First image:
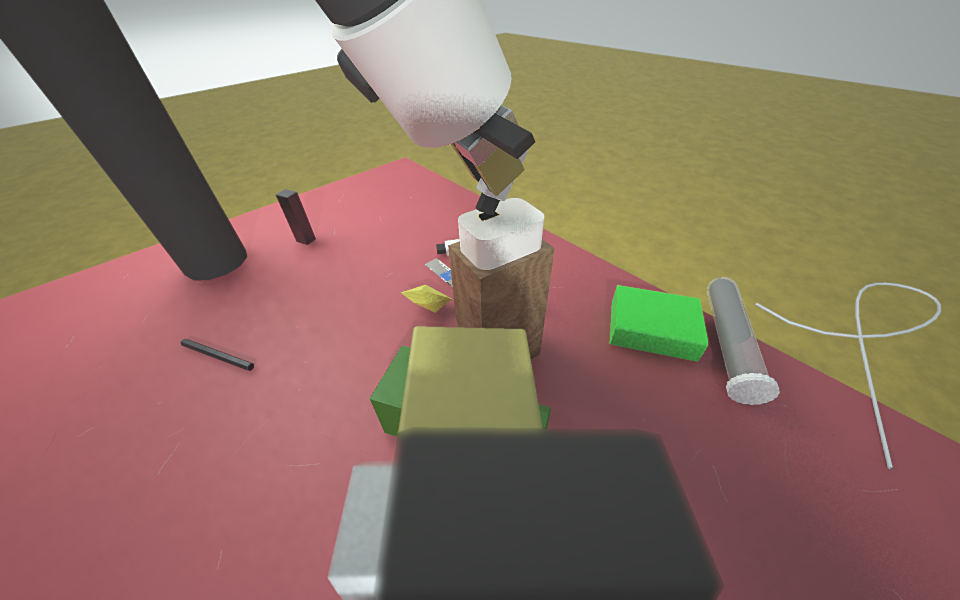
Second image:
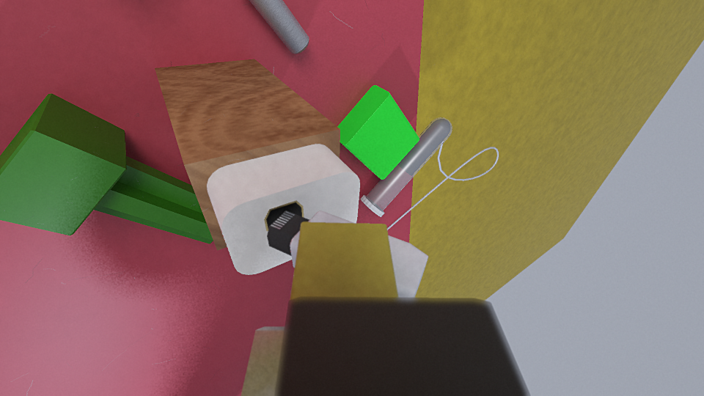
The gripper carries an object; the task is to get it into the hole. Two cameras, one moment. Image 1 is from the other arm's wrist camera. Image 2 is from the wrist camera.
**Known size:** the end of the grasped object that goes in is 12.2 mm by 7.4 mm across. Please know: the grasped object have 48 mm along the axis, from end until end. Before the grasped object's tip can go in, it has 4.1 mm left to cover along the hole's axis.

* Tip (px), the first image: (483, 211)
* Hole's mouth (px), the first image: (487, 215)
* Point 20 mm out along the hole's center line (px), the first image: (487, 186)
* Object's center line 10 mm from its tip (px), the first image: (489, 196)
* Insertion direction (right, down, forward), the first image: [0.03, 0.72, 0.69]
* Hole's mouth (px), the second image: (284, 214)
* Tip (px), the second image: (278, 226)
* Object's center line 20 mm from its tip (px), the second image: (331, 247)
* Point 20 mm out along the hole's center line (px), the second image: (309, 254)
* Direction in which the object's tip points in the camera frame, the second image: [-0.89, -0.30, 0.33]
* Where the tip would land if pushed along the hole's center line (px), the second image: (274, 218)
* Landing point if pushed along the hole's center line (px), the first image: (483, 216)
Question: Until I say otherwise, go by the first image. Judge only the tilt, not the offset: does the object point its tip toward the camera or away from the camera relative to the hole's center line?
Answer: Toward
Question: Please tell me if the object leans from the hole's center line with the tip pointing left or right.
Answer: Left
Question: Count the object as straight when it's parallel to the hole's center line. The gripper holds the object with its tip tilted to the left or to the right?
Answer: The tip is tilted to the left.
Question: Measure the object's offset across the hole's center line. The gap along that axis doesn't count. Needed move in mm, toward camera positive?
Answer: -2 mm
